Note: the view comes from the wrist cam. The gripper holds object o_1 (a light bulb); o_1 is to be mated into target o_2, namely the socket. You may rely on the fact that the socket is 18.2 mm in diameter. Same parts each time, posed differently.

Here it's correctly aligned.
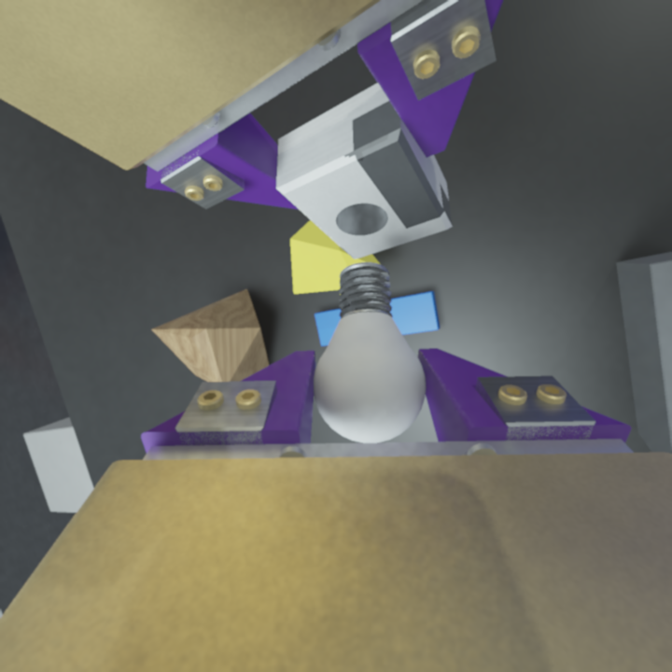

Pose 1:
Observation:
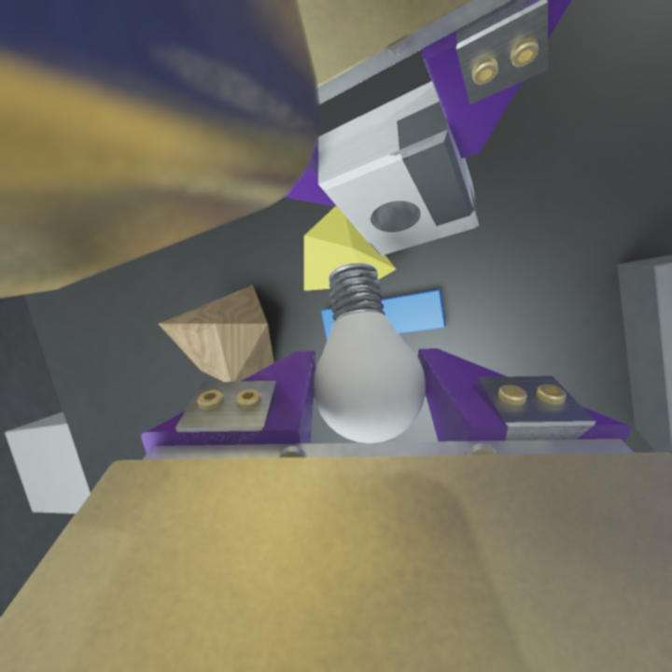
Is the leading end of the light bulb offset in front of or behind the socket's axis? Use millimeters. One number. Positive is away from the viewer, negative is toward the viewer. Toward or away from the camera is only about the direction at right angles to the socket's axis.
-6

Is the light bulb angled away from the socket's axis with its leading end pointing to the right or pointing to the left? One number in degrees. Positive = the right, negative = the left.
-6

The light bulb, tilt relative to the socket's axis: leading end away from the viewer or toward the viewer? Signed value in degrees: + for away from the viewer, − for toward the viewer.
-1

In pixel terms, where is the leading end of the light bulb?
(352, 274)

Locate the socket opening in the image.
(395, 217)

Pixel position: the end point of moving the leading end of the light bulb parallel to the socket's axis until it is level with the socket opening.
(350, 210)

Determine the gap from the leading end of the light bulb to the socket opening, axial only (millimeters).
25 mm

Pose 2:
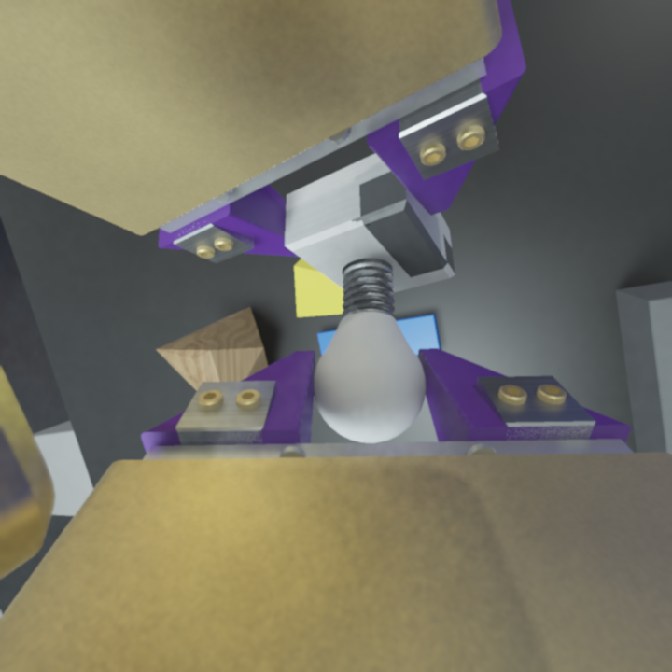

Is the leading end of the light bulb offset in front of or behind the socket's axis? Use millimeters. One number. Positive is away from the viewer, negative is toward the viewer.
-8

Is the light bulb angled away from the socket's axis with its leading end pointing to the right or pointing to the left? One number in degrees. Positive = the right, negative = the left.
2

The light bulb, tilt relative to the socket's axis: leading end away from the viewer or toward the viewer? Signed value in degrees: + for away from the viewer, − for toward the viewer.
1

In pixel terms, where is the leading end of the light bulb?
(367, 274)

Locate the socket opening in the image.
(367, 271)

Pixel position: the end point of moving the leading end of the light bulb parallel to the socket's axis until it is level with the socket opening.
(367, 259)

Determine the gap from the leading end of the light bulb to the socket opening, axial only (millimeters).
6 mm

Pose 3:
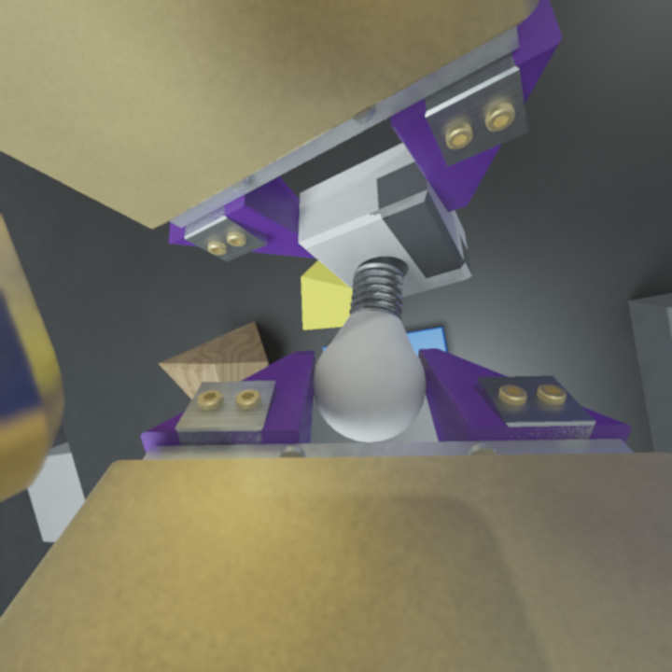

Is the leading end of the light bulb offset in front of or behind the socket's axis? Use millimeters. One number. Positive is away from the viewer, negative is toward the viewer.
-4

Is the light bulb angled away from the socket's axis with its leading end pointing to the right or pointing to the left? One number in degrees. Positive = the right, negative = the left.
8

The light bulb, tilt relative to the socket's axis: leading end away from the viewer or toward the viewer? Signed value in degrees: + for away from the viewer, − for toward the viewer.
0

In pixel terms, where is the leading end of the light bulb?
(378, 275)

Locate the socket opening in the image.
(382, 271)

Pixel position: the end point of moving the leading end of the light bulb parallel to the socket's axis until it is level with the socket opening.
(377, 265)

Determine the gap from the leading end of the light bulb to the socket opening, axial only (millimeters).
4 mm

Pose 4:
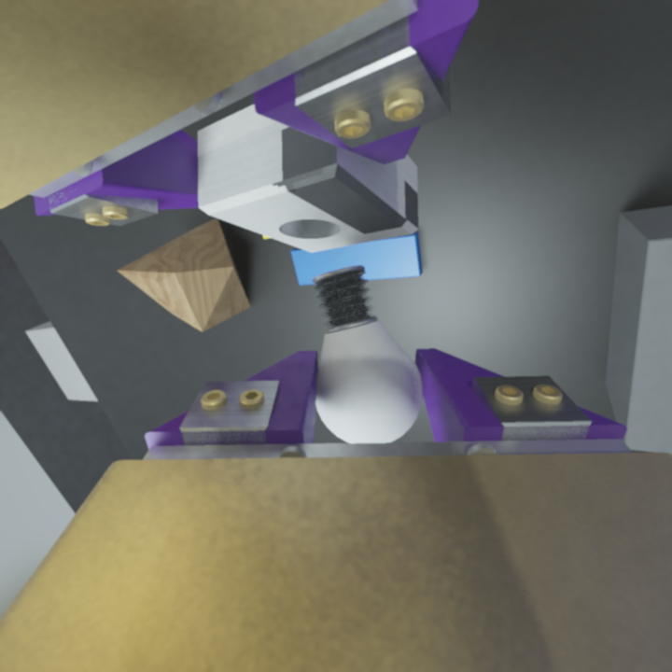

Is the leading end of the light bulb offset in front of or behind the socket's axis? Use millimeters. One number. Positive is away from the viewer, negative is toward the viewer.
3

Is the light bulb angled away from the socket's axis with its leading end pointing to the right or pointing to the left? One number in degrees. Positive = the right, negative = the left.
-13

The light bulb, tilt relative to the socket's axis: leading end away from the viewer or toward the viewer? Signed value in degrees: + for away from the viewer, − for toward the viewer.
-4

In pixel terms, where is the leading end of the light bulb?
(338, 272)

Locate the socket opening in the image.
(310, 229)

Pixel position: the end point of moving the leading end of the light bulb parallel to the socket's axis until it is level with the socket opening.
(337, 232)

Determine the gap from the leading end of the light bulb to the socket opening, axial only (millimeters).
12 mm

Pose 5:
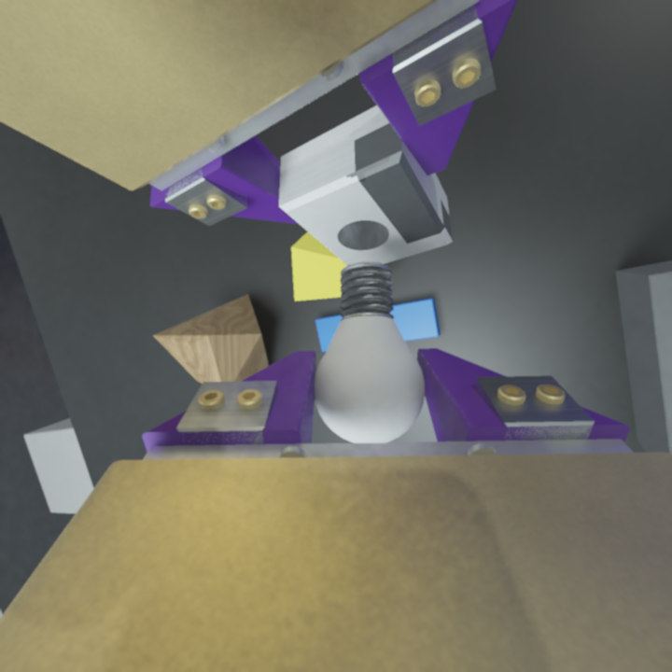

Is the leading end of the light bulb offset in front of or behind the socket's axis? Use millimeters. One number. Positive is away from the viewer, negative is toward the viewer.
-6

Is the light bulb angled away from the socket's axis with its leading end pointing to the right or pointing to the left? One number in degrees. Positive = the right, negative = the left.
1

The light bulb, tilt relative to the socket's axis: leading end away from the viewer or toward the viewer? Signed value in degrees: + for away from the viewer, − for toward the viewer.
-7

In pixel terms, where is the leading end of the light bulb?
(365, 271)

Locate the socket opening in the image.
(363, 236)

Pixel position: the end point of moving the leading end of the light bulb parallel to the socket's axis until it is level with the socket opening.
(363, 225)

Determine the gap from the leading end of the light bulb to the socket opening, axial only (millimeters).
17 mm

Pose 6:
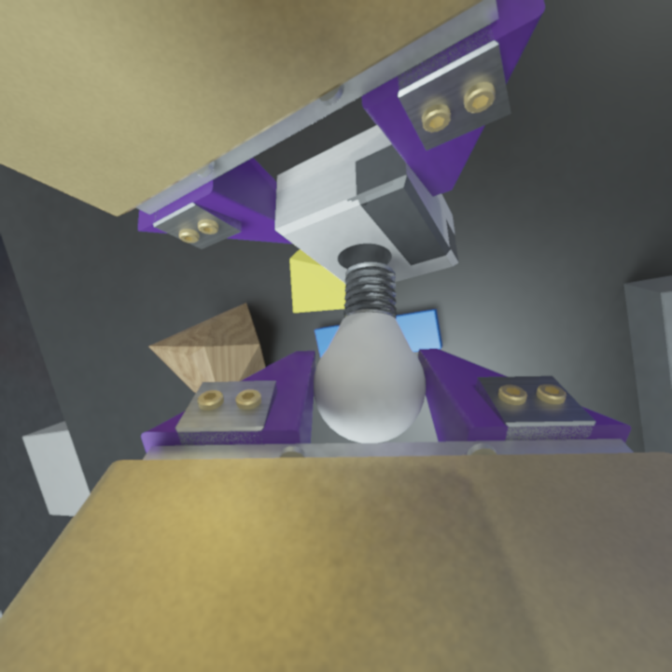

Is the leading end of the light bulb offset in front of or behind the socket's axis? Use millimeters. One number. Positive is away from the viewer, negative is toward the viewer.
0

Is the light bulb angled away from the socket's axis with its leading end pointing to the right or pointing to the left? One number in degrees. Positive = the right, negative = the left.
3

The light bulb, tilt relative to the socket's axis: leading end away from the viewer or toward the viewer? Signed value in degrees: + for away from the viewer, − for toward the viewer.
-1

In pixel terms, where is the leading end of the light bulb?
(370, 273)

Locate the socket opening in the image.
(364, 258)

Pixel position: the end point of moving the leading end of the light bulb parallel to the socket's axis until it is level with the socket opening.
(369, 258)

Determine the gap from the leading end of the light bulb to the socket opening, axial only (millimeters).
6 mm

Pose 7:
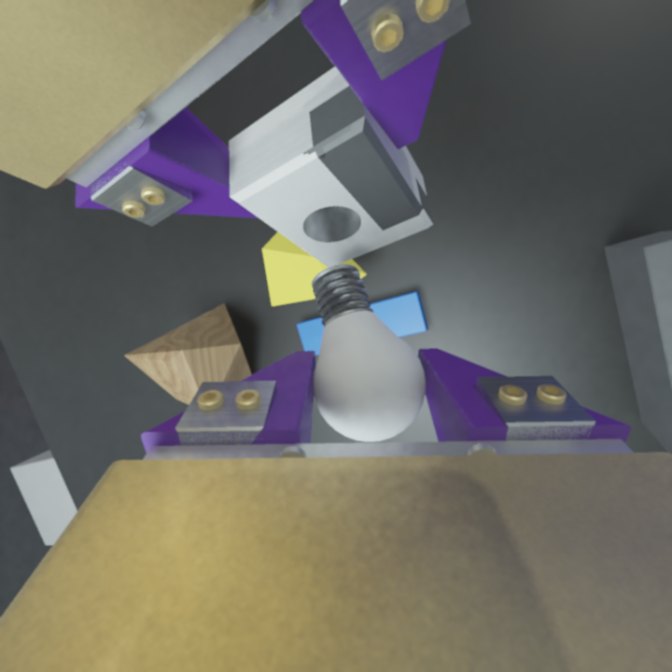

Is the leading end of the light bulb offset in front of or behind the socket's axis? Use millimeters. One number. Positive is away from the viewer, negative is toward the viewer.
12

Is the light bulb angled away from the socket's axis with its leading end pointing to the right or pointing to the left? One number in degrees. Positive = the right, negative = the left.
-10

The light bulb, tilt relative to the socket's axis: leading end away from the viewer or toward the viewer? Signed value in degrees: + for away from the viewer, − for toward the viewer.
0

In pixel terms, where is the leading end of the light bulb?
(334, 277)

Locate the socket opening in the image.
(332, 225)

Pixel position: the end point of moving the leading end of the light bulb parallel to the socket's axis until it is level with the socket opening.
(331, 247)

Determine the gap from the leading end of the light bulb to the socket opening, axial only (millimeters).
11 mm
